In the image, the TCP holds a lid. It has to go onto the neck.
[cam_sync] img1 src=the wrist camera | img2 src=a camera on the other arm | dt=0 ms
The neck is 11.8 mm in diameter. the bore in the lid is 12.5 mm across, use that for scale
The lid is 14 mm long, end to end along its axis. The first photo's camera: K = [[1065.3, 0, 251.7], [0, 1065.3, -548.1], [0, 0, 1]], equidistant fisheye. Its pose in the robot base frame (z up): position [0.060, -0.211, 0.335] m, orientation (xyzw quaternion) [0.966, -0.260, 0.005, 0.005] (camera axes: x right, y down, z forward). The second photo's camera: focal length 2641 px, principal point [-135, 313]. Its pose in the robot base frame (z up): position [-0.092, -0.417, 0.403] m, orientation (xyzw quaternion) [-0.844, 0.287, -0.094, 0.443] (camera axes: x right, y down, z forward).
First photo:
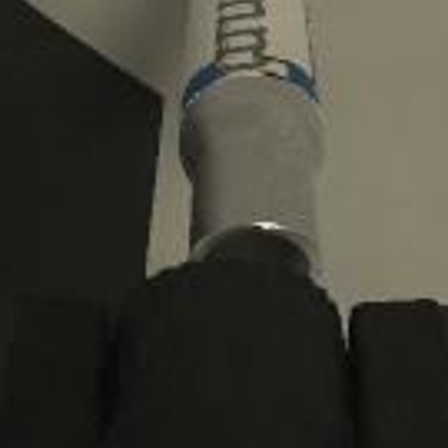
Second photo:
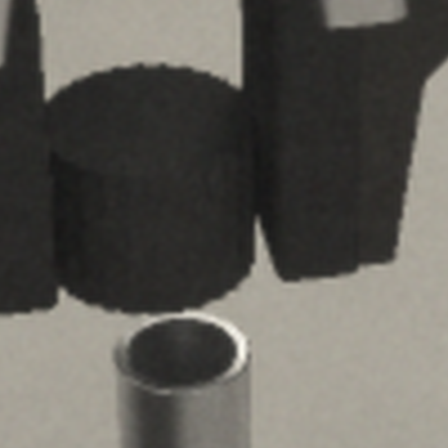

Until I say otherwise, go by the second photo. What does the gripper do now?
Shift the lid 2.5 mm to the right and 1.3 mm toward the viewer. Then slide it straight on.
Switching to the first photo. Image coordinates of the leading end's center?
[227, 331]
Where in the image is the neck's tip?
[254, 269]
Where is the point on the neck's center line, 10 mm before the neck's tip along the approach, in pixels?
[256, 347]
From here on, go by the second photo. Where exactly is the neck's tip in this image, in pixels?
[182, 351]
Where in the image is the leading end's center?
[149, 254]
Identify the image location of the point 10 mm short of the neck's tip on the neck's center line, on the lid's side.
[179, 258]
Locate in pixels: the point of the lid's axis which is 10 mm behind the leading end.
[147, 156]
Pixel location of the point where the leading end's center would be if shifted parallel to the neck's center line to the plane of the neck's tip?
[152, 343]
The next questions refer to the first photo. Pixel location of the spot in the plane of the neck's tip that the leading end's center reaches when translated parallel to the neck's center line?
[228, 257]
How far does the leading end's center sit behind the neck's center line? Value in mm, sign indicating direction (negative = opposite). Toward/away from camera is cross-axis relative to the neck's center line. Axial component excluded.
-1.6
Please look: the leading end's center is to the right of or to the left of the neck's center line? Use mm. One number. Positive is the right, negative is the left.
-2.3
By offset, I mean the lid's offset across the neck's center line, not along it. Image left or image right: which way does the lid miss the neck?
Image left
